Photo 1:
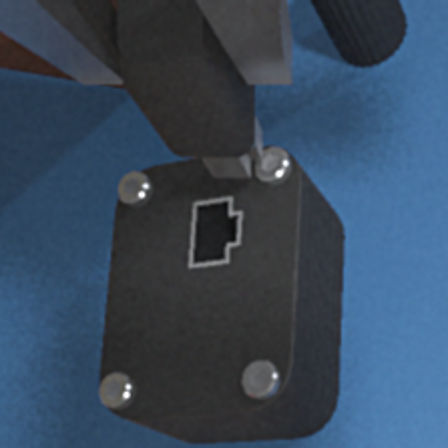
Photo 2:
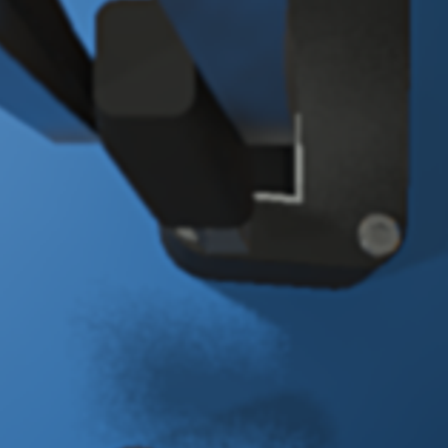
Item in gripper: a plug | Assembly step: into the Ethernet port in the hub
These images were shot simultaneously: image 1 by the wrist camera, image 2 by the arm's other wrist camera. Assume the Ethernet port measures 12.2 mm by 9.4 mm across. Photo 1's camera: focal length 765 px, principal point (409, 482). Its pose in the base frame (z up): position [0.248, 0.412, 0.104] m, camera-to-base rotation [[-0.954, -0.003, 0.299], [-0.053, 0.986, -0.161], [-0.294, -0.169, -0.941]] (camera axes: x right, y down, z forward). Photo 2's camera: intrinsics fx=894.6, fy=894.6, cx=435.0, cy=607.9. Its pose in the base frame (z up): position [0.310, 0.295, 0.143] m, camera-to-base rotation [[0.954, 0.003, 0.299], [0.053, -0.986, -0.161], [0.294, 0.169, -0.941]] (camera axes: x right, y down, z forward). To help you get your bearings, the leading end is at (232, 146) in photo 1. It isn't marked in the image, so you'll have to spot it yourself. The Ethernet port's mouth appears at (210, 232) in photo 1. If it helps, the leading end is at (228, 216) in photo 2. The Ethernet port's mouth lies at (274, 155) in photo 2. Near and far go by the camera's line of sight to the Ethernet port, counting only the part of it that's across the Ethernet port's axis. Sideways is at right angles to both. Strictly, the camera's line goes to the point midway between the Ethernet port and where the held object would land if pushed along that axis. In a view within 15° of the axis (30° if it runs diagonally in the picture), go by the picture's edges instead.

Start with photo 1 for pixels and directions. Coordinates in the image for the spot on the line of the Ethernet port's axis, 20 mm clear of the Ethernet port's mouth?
(146, 175)

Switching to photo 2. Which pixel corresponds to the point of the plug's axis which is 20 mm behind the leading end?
(193, 150)

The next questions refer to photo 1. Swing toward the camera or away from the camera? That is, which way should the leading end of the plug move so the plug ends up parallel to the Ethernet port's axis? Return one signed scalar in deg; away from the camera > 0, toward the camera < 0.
-19.1

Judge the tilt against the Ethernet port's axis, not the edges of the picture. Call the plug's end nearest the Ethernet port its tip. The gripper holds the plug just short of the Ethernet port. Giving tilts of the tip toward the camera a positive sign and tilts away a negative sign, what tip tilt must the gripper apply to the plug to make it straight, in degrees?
+19.1°

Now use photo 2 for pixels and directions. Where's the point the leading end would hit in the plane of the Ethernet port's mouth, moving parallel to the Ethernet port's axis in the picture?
(224, 227)

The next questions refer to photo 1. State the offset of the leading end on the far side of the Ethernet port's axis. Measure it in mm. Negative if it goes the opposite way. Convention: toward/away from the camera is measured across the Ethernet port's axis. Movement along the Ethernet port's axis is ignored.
2.9

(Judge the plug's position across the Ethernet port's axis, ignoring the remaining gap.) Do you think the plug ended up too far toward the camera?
No

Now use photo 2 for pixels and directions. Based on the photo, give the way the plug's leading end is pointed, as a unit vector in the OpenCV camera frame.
[0.00, 0.00, 1.00]

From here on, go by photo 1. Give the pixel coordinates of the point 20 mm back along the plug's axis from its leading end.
(202, 90)

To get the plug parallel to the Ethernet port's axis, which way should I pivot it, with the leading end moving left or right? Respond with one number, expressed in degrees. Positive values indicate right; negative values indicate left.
5.4

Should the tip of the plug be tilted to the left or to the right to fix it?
The tip should be tilted to the right.

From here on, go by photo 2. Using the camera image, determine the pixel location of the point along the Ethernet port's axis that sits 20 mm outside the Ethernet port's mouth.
(291, 112)

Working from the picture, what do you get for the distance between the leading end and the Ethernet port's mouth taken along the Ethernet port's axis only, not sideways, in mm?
7.4

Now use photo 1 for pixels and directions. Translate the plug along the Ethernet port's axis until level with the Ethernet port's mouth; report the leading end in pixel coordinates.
(252, 169)
